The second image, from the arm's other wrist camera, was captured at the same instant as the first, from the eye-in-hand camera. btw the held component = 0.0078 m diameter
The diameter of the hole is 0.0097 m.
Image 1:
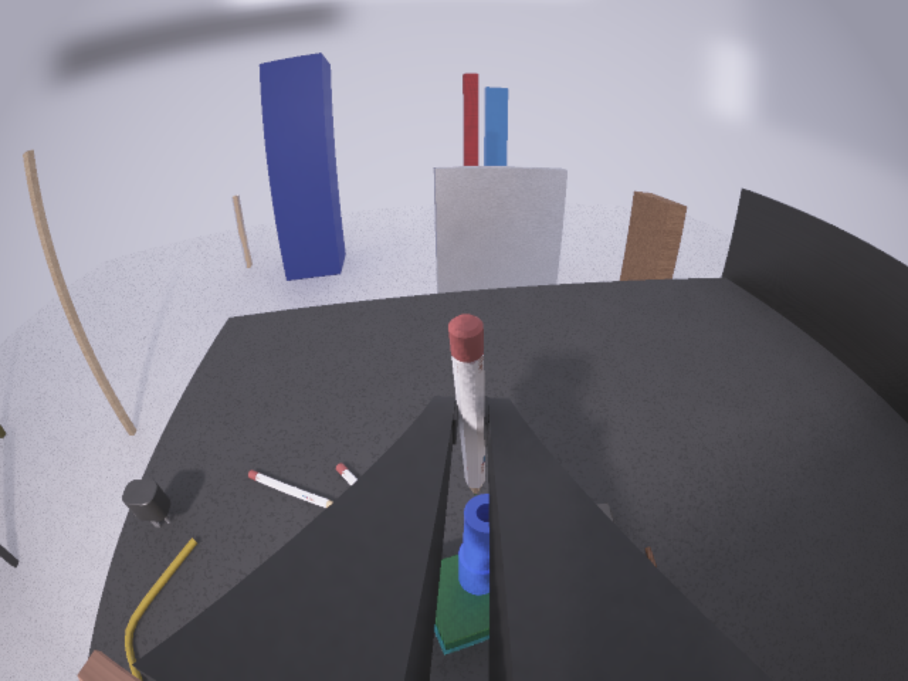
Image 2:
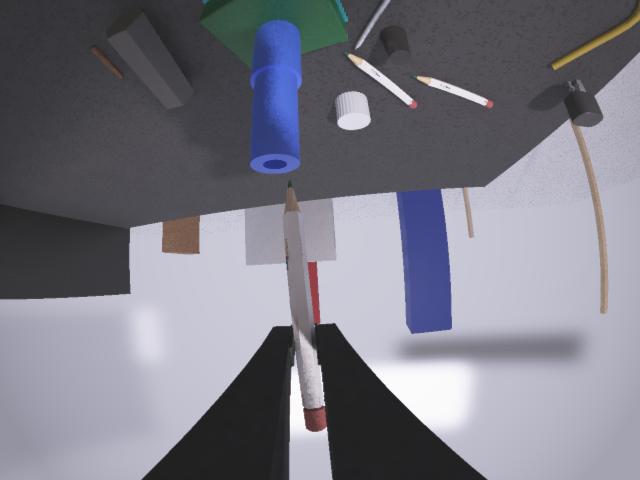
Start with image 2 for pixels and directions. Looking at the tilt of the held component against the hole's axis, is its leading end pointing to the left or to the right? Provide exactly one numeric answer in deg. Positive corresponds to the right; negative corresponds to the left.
-2
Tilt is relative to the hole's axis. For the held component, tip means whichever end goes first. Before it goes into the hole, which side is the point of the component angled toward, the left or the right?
It's angled toward the left.
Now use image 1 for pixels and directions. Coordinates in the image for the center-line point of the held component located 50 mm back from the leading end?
[472, 435]
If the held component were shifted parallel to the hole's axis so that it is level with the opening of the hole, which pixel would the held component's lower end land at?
[475, 501]
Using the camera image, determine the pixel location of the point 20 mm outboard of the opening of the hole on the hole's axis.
[490, 486]
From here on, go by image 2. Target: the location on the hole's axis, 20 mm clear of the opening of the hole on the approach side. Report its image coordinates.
[275, 213]
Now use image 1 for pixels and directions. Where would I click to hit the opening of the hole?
[487, 512]
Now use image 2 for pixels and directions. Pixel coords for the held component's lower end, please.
[289, 180]
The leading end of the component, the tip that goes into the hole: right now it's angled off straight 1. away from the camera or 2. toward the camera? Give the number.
1
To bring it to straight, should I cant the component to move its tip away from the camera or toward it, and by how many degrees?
Tip toward the camera, 12°
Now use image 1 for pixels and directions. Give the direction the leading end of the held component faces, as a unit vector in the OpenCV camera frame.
[0.07, 0.72, 0.69]
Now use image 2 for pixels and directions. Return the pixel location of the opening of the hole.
[275, 164]
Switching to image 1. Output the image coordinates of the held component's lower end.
[475, 494]
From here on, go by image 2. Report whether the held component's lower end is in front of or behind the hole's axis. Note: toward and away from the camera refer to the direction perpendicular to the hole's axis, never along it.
Behind
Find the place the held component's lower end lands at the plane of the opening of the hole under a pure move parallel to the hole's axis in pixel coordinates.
[289, 169]
